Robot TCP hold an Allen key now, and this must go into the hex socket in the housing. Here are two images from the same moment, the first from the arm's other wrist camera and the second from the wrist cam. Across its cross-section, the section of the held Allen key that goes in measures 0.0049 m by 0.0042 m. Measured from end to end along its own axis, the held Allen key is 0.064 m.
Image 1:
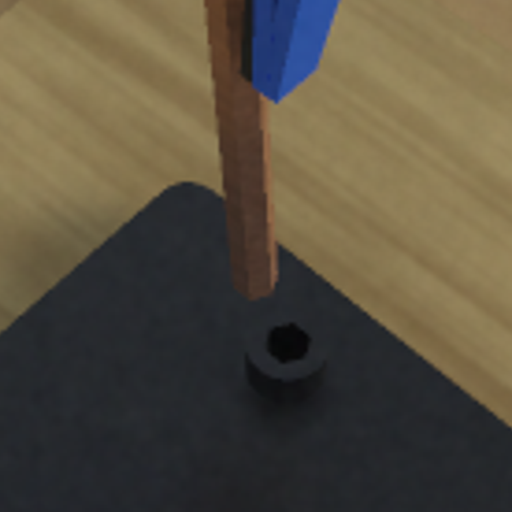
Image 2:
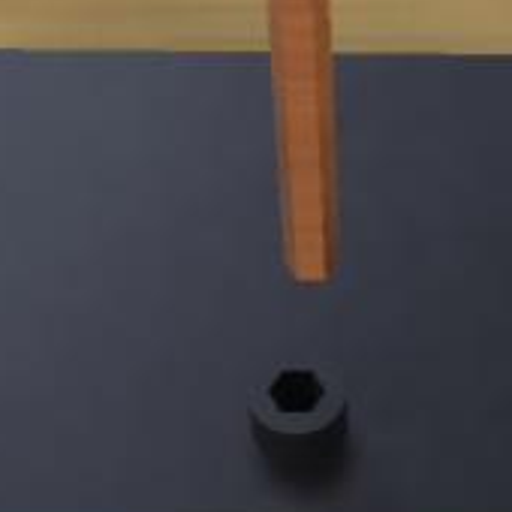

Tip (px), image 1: [255, 281]
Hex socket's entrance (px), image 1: [287, 343]
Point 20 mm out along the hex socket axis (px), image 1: [294, 247]
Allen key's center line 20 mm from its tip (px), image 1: [247, 181]
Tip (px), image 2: [312, 263]
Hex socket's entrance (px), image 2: [296, 391]
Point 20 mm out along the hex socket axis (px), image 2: [285, 266]
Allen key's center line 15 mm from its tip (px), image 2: [305, 146]
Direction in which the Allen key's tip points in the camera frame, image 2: [0.02, 0.53, 0.85]
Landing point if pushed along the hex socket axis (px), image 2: [318, 359]
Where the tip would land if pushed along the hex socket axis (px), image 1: [253, 353]

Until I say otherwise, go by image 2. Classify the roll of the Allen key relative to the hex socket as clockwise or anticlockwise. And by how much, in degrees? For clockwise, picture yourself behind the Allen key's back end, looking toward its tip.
1° anticlockwise

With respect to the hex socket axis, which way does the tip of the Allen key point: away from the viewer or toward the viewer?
Toward

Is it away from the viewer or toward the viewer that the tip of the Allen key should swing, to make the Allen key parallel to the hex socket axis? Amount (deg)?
4° away

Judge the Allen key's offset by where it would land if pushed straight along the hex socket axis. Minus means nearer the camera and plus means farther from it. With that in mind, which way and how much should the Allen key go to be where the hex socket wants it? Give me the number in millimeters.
-3 mm

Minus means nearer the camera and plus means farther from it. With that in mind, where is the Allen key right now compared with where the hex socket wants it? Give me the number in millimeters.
+3 mm

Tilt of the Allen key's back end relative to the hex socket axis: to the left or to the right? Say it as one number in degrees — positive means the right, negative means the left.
1

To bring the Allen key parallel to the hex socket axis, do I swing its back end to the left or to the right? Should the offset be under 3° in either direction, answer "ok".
ok
